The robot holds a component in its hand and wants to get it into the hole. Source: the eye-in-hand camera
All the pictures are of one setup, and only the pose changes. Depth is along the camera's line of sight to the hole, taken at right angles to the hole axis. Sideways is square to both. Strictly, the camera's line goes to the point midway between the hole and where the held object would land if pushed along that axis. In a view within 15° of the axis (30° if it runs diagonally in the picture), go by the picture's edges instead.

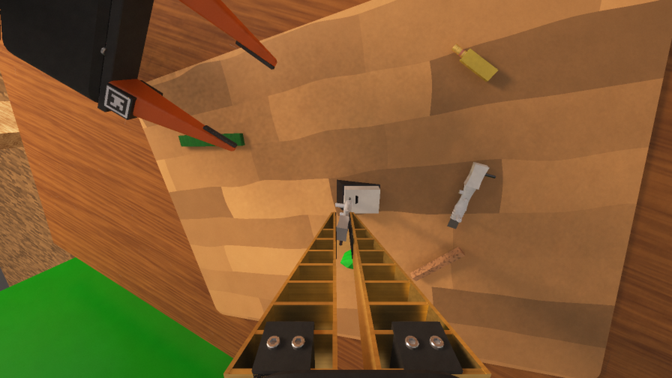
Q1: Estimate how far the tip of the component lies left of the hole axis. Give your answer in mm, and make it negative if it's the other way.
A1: 7
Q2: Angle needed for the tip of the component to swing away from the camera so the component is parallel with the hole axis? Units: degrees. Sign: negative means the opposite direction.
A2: -2
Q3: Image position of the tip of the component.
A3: [349, 200]
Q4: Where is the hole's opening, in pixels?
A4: [356, 199]

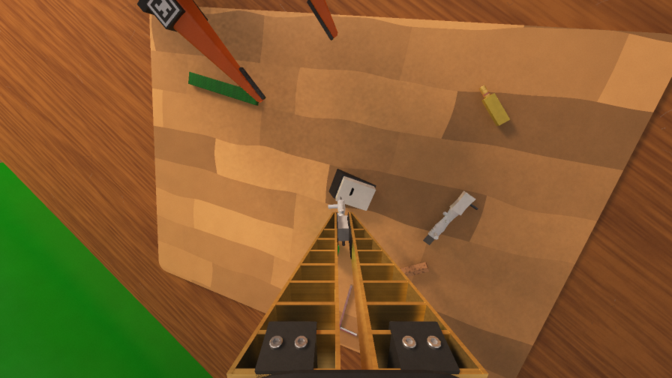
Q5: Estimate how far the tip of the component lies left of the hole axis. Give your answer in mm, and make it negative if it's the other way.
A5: 12
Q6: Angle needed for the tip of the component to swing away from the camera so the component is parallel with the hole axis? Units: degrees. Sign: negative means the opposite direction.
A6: 1
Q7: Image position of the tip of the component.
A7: [340, 200]
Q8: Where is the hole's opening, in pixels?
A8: [351, 191]

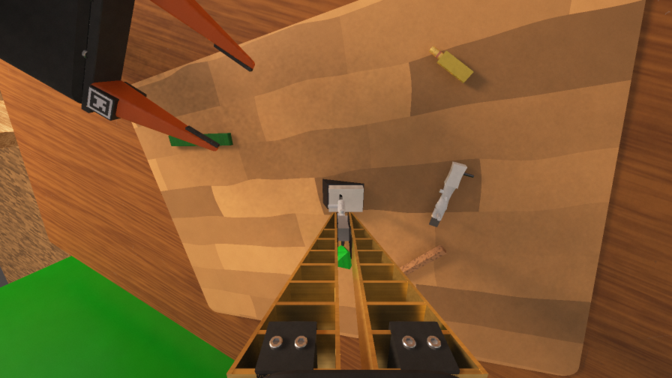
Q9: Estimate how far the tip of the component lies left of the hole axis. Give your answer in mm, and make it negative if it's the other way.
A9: 0
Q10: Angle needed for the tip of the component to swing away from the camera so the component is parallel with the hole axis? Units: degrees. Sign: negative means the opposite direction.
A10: 0
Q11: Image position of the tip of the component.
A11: [340, 200]
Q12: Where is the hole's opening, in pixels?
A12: [340, 198]

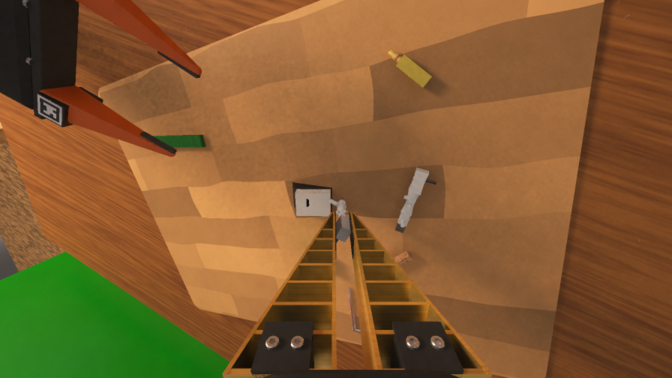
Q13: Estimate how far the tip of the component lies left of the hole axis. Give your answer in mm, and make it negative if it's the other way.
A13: -32
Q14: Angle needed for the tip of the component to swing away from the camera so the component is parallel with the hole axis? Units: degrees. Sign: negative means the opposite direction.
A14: -1
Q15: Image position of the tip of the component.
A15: [341, 200]
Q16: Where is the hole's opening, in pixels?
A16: [307, 202]

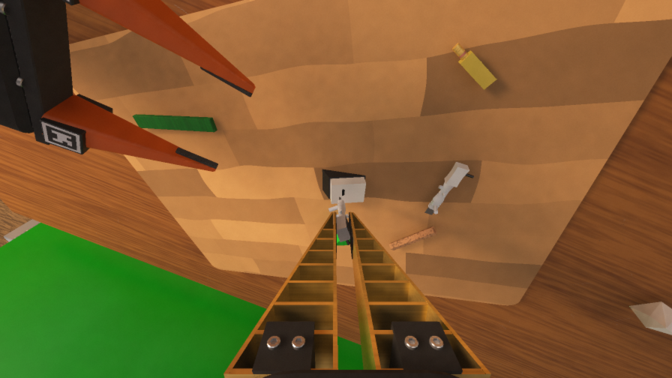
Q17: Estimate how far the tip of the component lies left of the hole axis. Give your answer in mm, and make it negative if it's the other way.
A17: 4
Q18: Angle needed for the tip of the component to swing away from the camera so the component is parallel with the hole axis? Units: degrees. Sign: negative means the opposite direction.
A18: -20
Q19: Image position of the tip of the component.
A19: [341, 200]
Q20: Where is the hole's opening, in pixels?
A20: [343, 192]

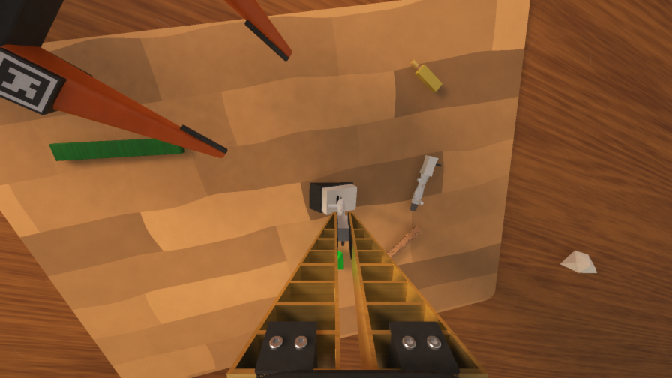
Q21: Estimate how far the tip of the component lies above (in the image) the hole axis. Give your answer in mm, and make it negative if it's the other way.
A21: 1
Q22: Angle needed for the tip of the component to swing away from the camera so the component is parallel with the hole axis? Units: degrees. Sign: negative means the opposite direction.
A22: -22
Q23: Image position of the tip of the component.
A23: [340, 200]
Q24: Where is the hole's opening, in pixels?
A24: [337, 199]

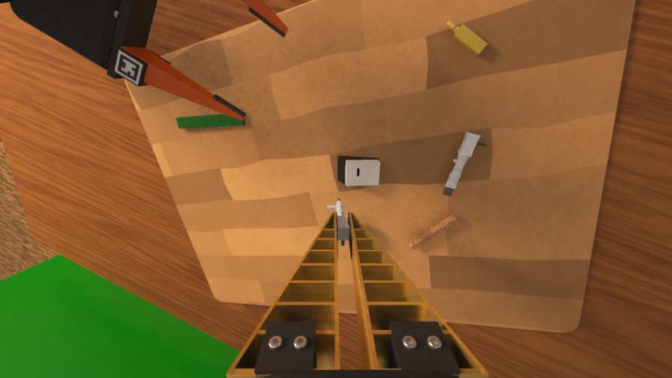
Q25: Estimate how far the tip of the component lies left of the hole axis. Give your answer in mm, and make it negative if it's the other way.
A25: 28
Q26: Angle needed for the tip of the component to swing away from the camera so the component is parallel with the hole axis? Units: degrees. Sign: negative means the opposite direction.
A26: -2
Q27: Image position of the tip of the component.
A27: [339, 201]
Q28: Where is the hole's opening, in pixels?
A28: [358, 172]
